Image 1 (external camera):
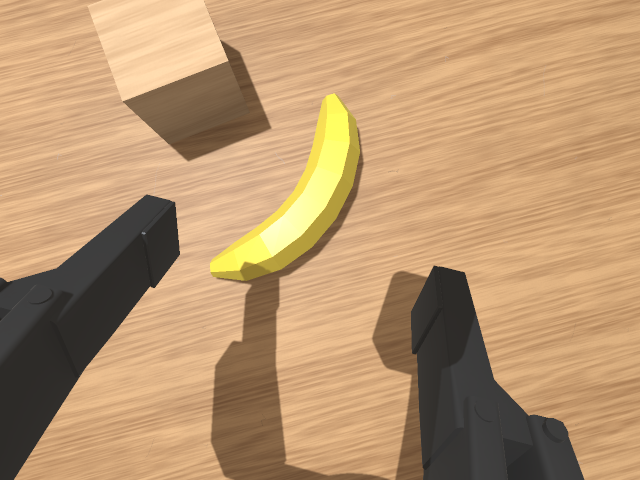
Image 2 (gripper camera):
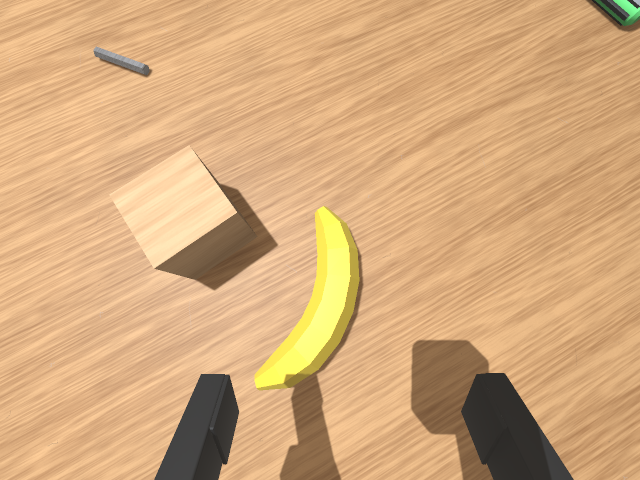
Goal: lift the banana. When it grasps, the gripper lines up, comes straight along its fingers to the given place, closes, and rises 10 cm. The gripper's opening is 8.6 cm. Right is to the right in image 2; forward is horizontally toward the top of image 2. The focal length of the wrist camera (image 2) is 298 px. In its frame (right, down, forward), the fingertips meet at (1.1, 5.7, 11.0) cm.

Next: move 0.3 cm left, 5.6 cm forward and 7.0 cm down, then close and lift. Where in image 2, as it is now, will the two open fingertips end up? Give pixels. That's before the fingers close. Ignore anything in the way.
(267, 270) and (401, 269)

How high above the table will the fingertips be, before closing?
1.3 cm

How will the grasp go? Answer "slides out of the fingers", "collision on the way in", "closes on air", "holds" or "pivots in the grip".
holds
